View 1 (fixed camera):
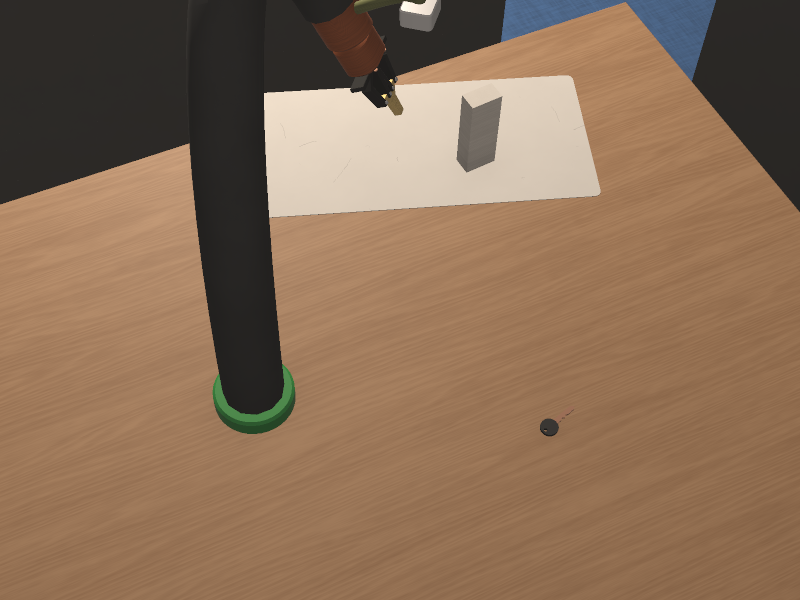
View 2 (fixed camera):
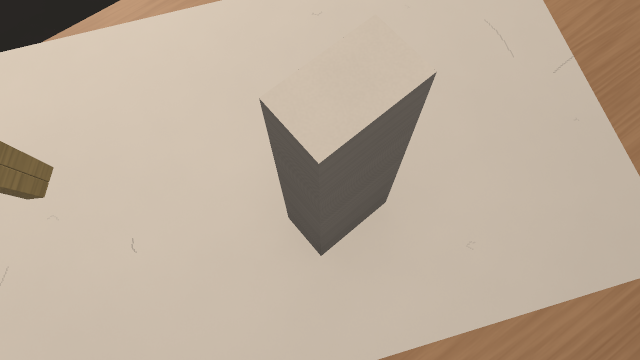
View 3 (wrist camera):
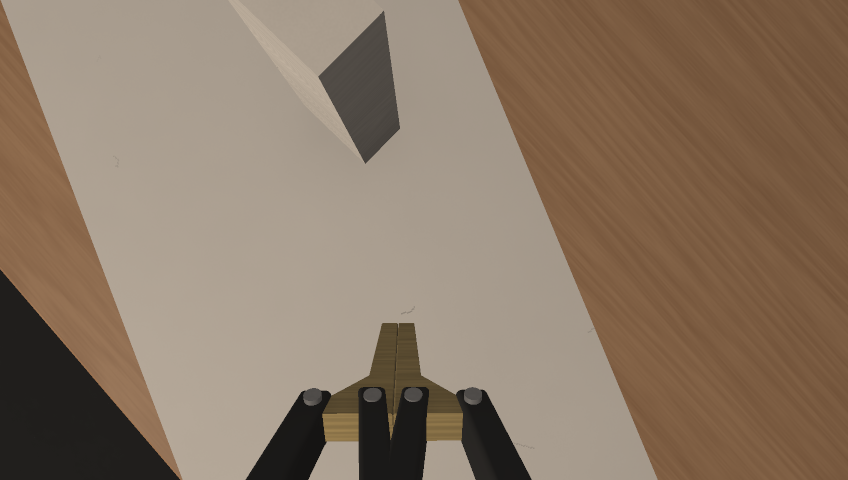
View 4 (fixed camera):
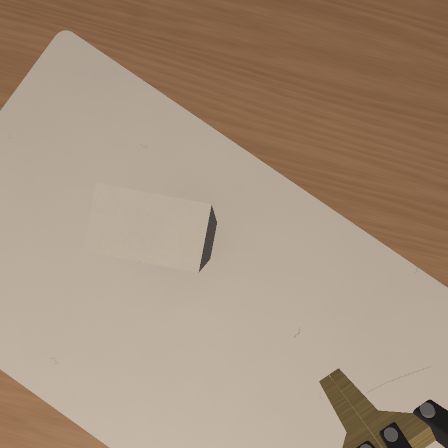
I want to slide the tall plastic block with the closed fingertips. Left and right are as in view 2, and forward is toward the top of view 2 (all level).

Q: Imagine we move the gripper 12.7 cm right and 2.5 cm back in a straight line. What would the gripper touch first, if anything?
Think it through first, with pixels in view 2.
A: Path of the gripper's tip: (40, 183) to (444, 259)
Height above the table: 8.4 cm to 8.4 cm
After 8.7 cm, a finger hits the tall plastic block at (274, 115).
Answer: The tall plastic block
